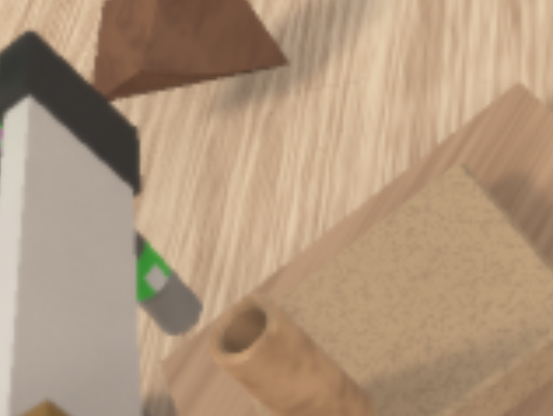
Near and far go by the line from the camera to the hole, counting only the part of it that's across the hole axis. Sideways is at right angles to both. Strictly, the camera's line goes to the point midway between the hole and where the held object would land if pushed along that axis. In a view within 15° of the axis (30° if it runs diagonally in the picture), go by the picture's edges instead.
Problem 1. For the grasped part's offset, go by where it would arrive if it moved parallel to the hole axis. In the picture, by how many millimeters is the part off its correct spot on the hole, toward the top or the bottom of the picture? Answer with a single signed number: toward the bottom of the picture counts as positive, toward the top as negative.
+5.1 mm

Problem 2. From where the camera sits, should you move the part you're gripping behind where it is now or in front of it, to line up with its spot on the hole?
In front

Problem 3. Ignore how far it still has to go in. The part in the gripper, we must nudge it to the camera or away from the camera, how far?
To the camera, 5.9 mm.
